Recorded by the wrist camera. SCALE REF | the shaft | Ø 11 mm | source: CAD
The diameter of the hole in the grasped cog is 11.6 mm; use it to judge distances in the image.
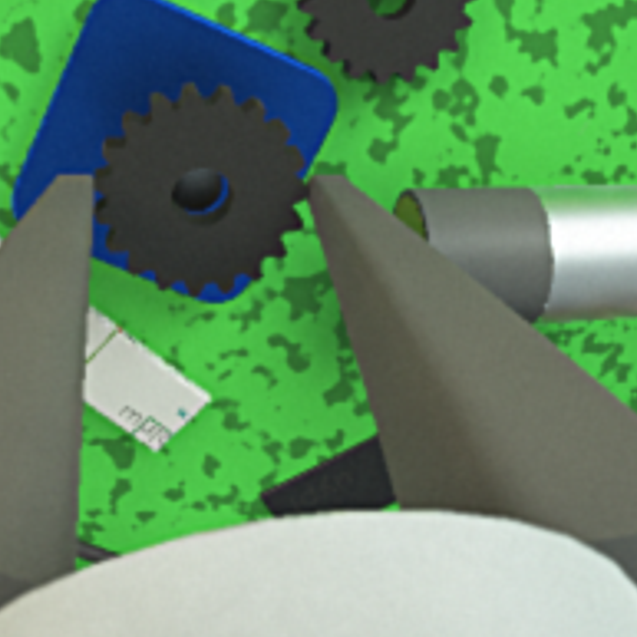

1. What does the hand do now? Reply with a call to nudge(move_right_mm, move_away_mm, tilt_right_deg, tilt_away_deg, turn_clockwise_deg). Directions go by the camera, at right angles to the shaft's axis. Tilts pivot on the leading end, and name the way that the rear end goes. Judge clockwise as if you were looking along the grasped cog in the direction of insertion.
nudge(-0.7, 2.2, 0, 0, 0)
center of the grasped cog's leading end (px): (199, 185)
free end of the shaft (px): (195, 186)
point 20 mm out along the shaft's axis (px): (204, 221)
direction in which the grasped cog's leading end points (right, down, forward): [0.00, -0.33, 0.94]
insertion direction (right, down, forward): [0.00, -0.33, 0.94]
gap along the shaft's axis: 6.2 mm
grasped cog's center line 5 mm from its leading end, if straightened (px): (201, 194)
